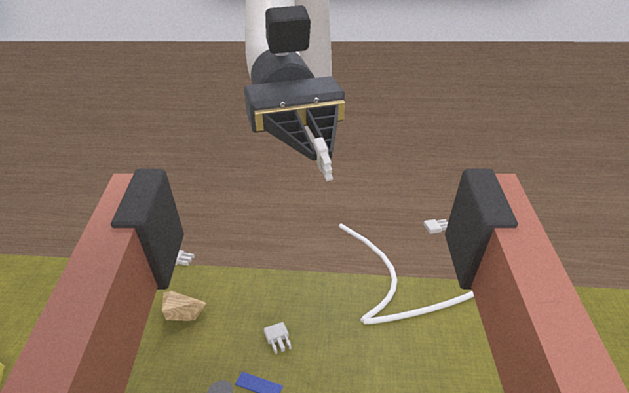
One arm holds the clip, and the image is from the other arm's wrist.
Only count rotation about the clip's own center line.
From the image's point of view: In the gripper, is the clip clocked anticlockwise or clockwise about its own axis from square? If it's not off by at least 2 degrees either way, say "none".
anticlockwise
